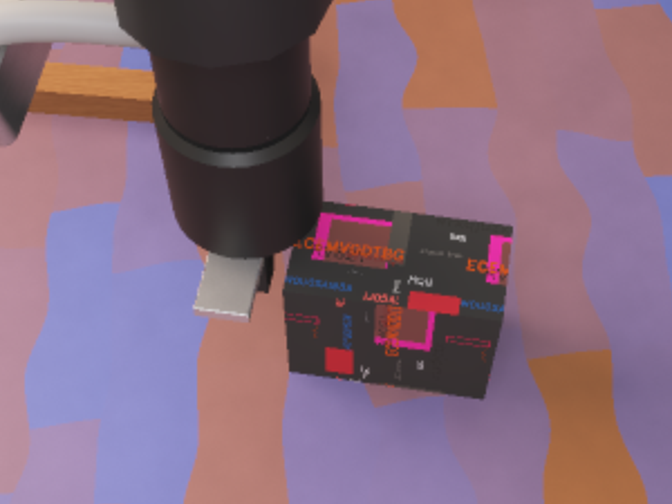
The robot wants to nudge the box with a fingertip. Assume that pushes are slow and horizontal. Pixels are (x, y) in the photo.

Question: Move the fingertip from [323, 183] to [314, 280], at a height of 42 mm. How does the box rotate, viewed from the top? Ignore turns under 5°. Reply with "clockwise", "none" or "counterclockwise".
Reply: counterclockwise
